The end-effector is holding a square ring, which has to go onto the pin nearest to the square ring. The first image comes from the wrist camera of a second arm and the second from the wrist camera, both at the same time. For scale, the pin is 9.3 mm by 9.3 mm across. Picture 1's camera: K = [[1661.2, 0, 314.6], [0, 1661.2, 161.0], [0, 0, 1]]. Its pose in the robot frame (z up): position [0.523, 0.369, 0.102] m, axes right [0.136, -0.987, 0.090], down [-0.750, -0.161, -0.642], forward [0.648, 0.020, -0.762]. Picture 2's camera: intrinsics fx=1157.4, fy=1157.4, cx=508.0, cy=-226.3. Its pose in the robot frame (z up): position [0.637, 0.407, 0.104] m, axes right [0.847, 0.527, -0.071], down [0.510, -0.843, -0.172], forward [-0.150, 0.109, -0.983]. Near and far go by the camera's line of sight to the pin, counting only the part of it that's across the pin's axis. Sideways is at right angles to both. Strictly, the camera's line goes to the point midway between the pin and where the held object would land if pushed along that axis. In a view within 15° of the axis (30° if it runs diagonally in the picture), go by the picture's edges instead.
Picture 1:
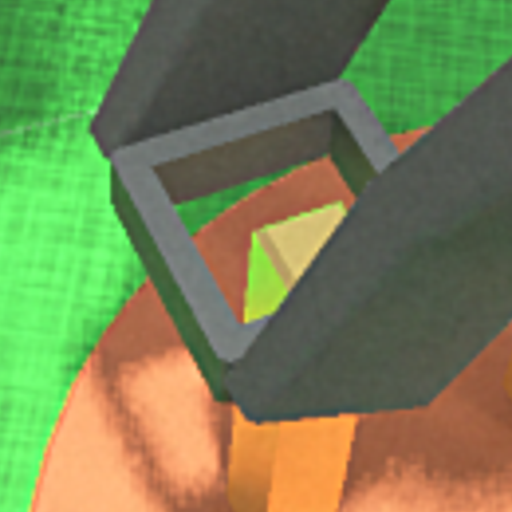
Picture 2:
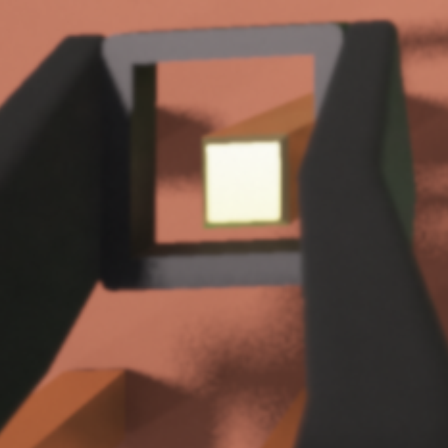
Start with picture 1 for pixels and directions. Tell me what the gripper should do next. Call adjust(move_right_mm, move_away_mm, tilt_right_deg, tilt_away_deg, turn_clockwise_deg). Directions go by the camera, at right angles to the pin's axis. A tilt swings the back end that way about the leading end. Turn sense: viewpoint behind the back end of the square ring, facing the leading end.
adjust(3.2, 1.9, 0, 0, 0)
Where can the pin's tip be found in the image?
(320, 246)
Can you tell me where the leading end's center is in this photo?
(283, 257)
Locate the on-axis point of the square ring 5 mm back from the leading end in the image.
(288, 223)
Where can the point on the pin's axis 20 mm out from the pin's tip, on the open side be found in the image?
(342, 102)
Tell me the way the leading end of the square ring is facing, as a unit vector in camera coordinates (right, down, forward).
[-0.09, 0.64, 0.76]
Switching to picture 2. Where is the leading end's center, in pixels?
(243, 145)
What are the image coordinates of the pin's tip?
(243, 182)
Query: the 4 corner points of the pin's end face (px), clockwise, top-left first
(208, 146), (278, 143), (279, 218), (208, 221)
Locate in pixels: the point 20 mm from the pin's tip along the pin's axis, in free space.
(175, 222)
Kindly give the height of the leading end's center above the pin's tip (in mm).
0 mm
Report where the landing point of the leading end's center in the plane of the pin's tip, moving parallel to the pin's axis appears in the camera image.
(244, 145)
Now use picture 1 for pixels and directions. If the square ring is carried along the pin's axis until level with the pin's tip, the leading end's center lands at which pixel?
(283, 258)
